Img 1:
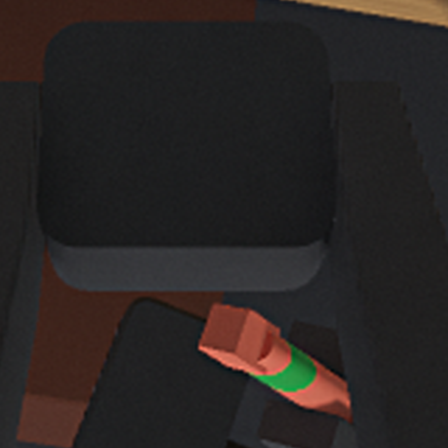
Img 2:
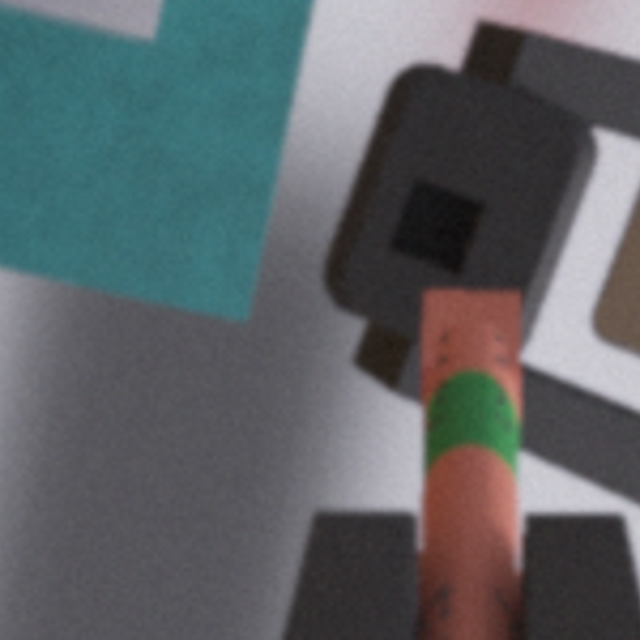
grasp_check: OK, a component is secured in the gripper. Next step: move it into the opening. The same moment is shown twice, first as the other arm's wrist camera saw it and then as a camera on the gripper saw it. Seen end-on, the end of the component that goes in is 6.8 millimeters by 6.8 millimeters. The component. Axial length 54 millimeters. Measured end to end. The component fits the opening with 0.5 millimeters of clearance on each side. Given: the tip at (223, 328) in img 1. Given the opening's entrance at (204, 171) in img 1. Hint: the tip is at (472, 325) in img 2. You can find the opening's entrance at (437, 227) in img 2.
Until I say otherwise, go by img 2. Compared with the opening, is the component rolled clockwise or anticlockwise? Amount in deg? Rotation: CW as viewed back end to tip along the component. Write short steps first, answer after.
Across its tip, its midline runs from (425, 325) to (519, 326)
Matched to the opening, that would run from (427, 312) to (515, 339)
So it's rolled about 21° anticlockwise
So: anticlockwise, 21°

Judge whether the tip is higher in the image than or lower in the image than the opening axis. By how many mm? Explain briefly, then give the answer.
Tip at (472, 325), opening at (437, 227)
Gap along the axis ≈ 59.6 mm
Pushed straight in, it lands at (438, 263)
Its miss has a component of 36.3 px toward the bottom of the picture
Scale that way ≈ 10.01 px/mm
Offset = 36.3 / 10.01 = 3.6 mm
So: lower, 3.6 mm

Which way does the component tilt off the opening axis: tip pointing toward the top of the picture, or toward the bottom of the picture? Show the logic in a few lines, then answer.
Tip at (472, 325)
20 mm back along its center line: (469, 524)
If it were straight, that would be at (489, 359)
The difference has a component of 174.1 px toward the bottom of the picture
At about 15.42 px/mm, that's 174.1 / 15.42 = 11.3 mm
Its back end leans asin(11.3 / 20) = 34° that way, so its tip points toward the top of the picture
So: up

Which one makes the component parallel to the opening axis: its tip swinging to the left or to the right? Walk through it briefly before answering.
Tip at (472, 325)
20 mm back along its center line: (469, 524)
If it were straight, that would be at (489, 359)
The difference has a component of 16.8 px to the left
At about 15.6 px/mm, that's 16.8 / 15.6 = 1.1 mm
Its back end leans asin(1.1 / 20) = 3° that way, so its tip points to the right
So: left
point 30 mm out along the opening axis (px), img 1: (201, 257)
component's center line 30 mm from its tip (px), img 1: (325, 395)
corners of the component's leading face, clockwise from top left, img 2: (424, 288), (520, 290), (517, 361), (425, 360)
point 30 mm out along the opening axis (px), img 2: (451, 247)
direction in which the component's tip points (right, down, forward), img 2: [0.01, -0.69, 0.73]
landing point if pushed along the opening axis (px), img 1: (238, 184)

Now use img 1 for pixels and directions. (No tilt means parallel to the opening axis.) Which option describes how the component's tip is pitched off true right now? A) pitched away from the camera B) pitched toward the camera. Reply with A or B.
A

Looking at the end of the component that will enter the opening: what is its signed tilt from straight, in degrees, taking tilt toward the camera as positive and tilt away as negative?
-7°
